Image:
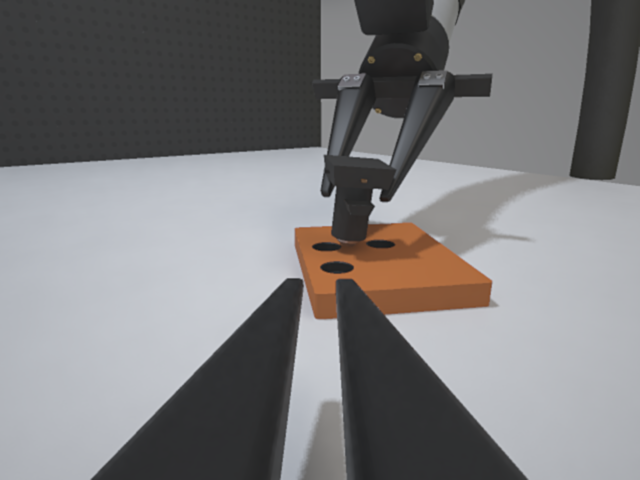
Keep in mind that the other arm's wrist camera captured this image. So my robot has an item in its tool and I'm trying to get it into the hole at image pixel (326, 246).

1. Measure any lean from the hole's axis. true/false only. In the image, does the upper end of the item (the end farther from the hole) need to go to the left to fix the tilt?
true

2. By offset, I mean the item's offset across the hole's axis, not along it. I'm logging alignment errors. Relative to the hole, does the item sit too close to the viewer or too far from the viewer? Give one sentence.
It sits too close to the viewer.

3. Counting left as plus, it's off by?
-14 mm

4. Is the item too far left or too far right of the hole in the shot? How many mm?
Right, 14 mm

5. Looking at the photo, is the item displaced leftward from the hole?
No
